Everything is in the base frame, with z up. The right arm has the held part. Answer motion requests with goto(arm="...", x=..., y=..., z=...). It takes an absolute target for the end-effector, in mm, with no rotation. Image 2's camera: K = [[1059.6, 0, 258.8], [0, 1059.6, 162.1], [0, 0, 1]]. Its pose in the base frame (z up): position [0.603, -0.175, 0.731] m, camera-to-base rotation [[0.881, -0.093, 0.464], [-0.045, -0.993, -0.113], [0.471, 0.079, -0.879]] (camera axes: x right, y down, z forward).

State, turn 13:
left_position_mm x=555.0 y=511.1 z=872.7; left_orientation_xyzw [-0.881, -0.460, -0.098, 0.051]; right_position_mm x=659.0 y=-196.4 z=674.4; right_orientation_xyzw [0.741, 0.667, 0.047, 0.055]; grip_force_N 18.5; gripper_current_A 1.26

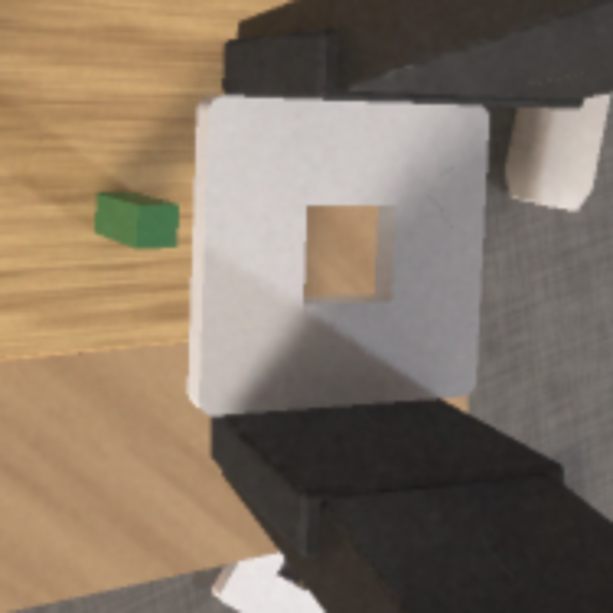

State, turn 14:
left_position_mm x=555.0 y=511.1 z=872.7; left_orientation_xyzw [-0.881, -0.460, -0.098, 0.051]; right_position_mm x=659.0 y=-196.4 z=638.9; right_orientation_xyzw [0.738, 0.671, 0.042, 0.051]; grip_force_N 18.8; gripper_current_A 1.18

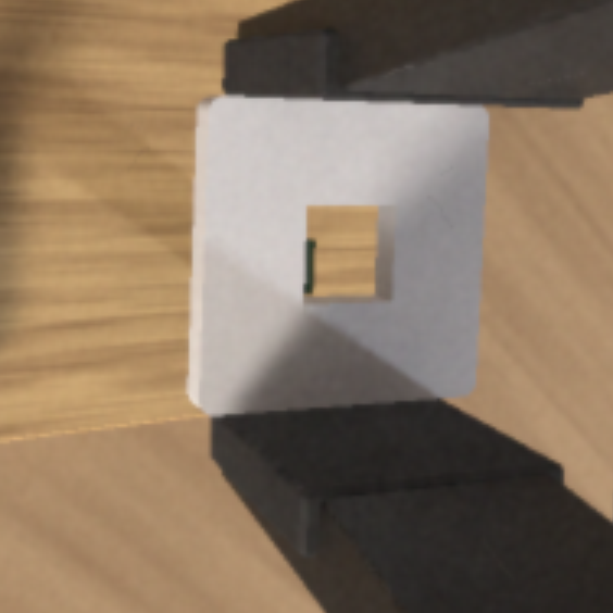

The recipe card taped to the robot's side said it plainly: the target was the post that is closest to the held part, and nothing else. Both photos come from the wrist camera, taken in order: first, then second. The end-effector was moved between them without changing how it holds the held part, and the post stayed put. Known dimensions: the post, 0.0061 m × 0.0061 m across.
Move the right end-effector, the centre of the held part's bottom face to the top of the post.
goto(arm="right", x=656.4, y=-199.0, z=634.1)

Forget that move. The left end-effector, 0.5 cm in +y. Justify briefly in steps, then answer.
Now at x=555.0 y=511.1 z=872.7
Move by x=0.0 y=5.0 z=0.0
x: 555.0 + 0.0 = 555.0
y: 511.1 + 5.0 = 516.1
z: 872.7 + 0.0 = 872.7
Answer: goto(arm="left", x=555.0, y=516.1, z=872.7)

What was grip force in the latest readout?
18.8 N
